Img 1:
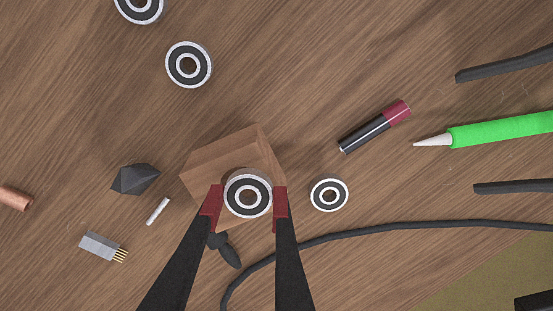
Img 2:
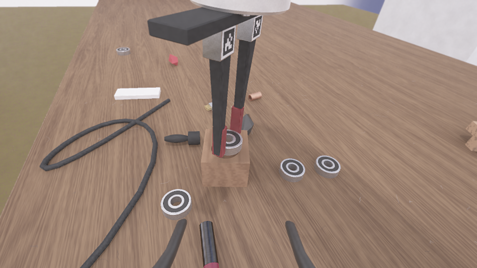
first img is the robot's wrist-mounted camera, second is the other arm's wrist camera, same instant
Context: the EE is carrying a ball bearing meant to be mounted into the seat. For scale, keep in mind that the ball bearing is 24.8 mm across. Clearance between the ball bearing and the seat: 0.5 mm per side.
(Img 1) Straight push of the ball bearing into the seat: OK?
No. Shift the ball bearing 3.4 mm left and 4.3 mm to the far side. Then guide it straight in.
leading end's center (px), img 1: (249, 189)
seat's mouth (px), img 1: (243, 187)
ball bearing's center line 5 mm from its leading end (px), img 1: (248, 194)
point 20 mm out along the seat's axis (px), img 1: (239, 207)
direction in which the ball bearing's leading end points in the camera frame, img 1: [0.00, -0.37, 0.93]
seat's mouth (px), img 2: (225, 148)
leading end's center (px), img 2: (227, 145)
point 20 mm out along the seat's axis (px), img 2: (226, 131)
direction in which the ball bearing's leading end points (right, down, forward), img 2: [-0.09, 0.77, 0.63]
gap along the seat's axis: 8.5 mm
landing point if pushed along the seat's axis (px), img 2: (227, 152)
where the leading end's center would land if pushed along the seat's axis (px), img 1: (250, 181)

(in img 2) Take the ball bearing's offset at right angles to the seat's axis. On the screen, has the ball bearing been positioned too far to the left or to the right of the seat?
It has been positioned too far to the right.

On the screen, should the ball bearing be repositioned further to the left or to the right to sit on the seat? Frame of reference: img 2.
It should be repositioned further to the left.

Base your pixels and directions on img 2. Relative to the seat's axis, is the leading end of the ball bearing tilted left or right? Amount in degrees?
2° left
